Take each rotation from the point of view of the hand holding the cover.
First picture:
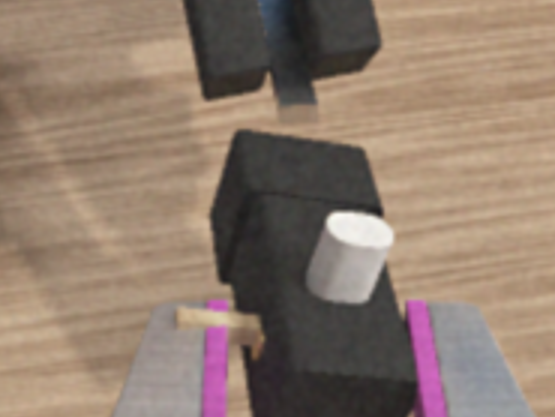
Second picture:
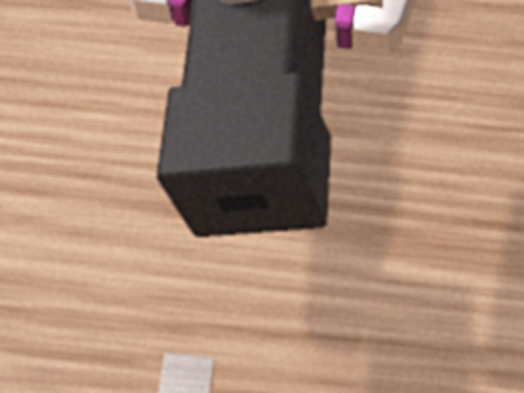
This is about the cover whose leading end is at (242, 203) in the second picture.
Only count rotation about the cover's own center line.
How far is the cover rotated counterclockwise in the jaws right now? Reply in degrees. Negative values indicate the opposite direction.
-15
